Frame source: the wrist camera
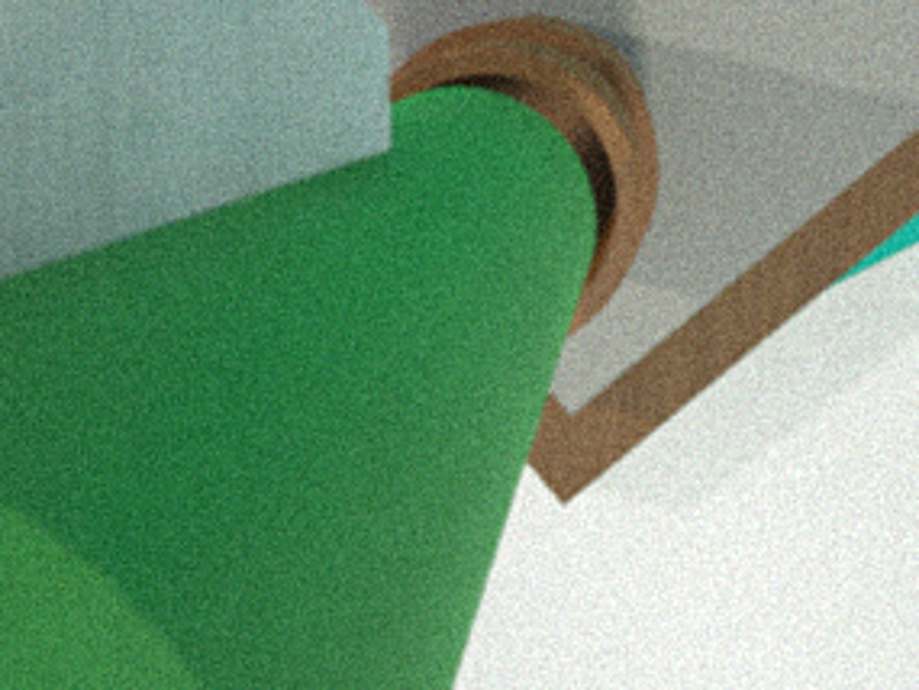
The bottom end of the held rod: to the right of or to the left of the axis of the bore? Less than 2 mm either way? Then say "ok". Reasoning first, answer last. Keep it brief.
Tip at (459, 223), bore at (487, 203)
Gap along the axis ≈ 10.4 mm
Pushed straight in, it lands at (473, 203)
Its miss has a component of 14.0 px to the left
Scale that way ≈ 10.72 px/mm
Offset = 14.0 / 10.72 = 1.3 mm
So: ok

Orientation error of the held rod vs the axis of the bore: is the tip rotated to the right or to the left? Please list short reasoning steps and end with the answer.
Tip at (459, 223)
50 mm back along its center line: (284, 410)
If it were straight, that would be at (327, 408)
The difference has a component of 43.2 px to the left
At about 21.1 px/mm, that's 43.2 / 21.1 = 2.0 mm
Its back end leans asin(2.0 / 50) = 2° that way, so its tip points to the right
So: Right
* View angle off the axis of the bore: 11°
